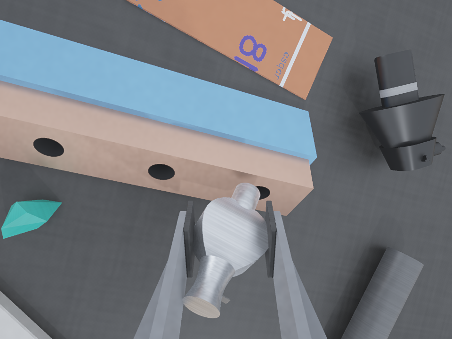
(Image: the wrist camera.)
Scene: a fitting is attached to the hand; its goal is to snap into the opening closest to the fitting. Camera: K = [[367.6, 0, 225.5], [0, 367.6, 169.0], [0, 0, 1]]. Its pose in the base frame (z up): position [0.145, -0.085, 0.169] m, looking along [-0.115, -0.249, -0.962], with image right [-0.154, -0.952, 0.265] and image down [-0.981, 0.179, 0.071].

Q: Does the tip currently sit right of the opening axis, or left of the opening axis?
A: left
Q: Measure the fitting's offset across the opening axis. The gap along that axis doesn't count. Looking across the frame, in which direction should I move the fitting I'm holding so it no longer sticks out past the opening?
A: To the right.
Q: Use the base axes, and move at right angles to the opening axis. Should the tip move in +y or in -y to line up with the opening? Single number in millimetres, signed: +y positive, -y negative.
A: -5
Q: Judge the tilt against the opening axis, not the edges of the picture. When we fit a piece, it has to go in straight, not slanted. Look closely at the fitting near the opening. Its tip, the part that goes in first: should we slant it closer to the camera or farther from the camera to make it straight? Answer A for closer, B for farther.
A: A
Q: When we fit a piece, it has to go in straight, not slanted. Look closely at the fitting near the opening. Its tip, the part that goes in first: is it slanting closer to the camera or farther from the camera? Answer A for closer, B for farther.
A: B
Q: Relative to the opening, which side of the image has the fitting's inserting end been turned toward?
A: Right
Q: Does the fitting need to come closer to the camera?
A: No.
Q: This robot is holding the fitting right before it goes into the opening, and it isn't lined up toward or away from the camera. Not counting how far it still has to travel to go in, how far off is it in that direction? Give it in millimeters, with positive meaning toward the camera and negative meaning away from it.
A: +11 mm
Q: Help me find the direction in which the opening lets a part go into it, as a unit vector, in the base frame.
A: [0.71, -0.30, -0.64]
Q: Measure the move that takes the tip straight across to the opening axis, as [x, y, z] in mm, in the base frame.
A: [-7.8, -5.5, -6.0]
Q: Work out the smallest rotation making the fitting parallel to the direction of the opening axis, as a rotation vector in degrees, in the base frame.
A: [12, -5, 16]
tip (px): [248, 191]
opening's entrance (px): [257, 193]
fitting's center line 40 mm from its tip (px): [212, 279]
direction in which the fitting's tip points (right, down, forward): [0.33, -0.67, 0.66]
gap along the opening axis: 6 mm
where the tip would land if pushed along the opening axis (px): [247, 179]
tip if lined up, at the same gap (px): [258, 205]
